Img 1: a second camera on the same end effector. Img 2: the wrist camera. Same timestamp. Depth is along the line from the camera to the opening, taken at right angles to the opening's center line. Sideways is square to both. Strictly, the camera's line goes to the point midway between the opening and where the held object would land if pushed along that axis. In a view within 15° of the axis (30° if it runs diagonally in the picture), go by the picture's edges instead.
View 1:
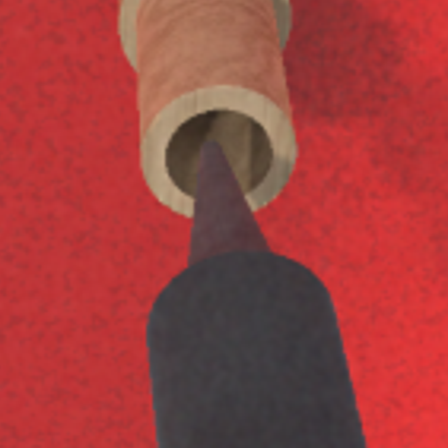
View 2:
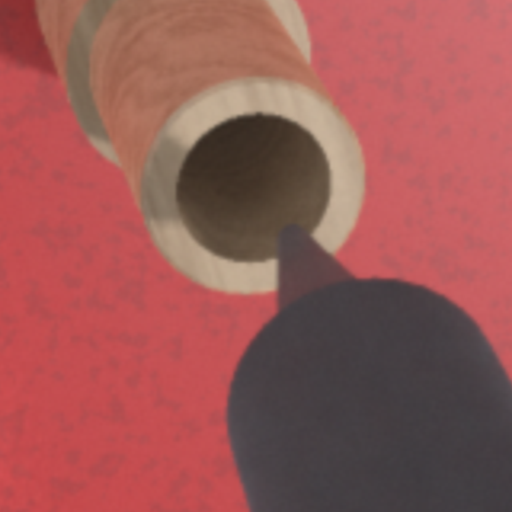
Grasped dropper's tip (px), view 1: [211, 149]
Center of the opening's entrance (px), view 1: [218, 157]
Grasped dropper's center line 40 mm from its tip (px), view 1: [248, 378]
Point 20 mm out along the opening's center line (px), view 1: [229, 256]
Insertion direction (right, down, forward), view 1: [0.03, -0.66, 0.75]
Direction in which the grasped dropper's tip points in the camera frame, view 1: [-0.01, -0.67, 0.74]
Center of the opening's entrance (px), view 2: [254, 188]
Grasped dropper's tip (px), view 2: [292, 238]
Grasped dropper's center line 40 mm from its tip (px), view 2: [385, 457]
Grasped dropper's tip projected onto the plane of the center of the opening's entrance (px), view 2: [282, 220]
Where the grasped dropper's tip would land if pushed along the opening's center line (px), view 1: [209, 131]
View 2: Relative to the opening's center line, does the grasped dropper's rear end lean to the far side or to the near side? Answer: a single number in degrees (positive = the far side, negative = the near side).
-1
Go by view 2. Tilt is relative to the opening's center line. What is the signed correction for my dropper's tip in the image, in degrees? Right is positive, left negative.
-2°
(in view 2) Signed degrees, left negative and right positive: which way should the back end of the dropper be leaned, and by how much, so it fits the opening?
+2°
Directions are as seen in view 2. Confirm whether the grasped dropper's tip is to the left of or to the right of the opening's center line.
Right
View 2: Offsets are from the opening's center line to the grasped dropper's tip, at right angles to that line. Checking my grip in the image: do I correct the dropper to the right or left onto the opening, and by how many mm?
Left, 0.7 mm
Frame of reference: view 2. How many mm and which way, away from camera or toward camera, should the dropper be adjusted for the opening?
3.4 mm toward the camera.
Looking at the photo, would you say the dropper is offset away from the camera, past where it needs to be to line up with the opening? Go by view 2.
Yes
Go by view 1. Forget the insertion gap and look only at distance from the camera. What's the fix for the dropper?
Move it away from the camera.
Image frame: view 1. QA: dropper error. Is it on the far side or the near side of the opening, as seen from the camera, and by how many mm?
Near side, 3.4 mm
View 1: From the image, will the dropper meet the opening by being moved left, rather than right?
No
